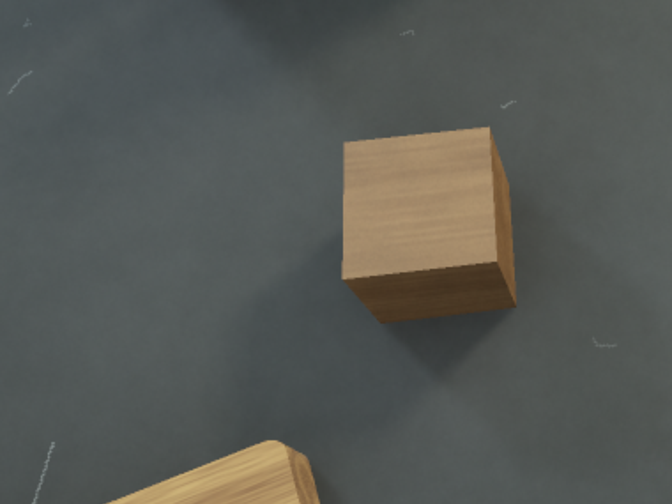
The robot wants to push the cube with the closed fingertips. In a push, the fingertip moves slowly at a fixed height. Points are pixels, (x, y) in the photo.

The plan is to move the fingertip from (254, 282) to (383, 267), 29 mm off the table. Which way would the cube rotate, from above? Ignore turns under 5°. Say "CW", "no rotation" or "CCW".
CCW
